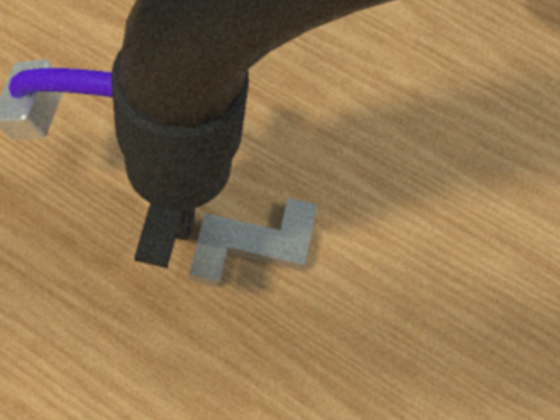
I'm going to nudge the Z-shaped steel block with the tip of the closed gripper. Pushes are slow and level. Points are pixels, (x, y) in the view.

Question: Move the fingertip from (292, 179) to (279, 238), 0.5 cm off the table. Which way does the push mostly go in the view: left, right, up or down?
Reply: down

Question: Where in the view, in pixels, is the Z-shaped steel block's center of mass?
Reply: (253, 242)

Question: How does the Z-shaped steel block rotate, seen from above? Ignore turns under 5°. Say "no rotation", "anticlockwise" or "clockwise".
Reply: clockwise
